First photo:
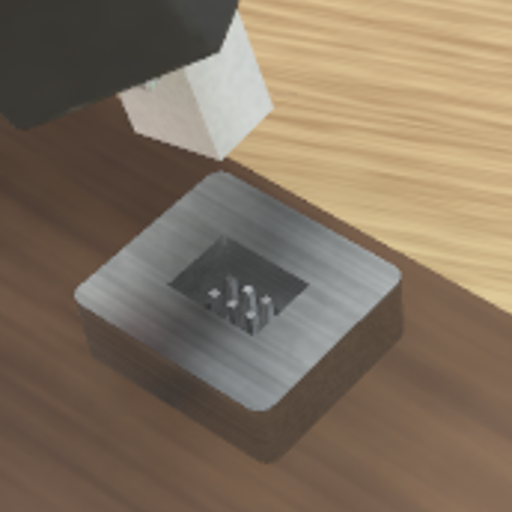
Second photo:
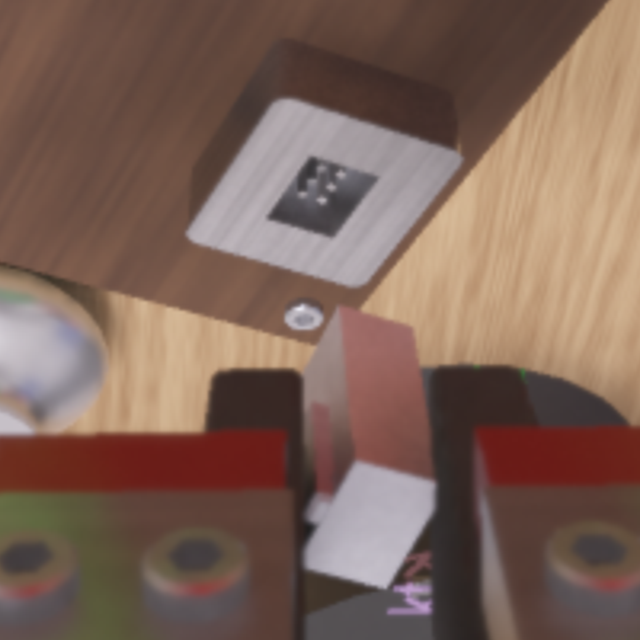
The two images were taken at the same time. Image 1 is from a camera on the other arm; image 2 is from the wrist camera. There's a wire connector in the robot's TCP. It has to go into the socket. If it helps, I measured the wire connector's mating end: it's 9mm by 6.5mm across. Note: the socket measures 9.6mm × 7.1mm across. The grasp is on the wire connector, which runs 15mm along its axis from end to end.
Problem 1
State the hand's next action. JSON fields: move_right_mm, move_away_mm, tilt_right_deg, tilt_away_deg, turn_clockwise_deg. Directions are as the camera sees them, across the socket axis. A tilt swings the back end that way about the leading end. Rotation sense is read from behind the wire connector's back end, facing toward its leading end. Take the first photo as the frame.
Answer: {"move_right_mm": 0.5, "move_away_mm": -2.5, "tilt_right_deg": 10, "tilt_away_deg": -7, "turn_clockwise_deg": 2}

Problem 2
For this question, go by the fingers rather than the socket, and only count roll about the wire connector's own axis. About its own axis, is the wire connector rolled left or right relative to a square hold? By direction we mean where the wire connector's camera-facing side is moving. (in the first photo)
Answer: Left

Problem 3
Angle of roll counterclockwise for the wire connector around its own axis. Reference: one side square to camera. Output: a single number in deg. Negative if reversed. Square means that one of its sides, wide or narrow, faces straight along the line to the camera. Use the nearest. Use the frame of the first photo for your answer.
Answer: 36
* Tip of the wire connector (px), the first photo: (205, 123)
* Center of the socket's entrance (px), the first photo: (238, 284)
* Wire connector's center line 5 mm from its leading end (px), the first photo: (185, 72)
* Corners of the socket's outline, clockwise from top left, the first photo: (167, 284), (223, 234), (309, 284), (254, 337)
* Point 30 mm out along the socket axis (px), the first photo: (193, 4)
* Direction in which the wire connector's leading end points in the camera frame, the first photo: [0.20, 0.67, 0.71]
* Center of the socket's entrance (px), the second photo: (322, 198)
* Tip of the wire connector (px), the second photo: (353, 353)
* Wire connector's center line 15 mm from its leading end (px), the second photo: (371, 522)
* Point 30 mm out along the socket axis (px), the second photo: (332, 543)
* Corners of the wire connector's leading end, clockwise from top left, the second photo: (338, 301), (412, 323), (367, 404), (294, 383)
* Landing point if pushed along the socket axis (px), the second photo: (345, 187)
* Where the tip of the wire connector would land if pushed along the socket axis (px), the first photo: (228, 263)

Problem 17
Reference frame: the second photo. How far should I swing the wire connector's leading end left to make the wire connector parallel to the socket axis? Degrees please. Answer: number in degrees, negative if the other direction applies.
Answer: -2

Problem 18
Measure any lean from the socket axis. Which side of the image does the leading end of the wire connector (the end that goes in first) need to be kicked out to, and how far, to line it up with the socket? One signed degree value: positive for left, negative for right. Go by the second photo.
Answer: -2°

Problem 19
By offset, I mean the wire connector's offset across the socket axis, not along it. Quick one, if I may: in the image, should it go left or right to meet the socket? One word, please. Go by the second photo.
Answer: left
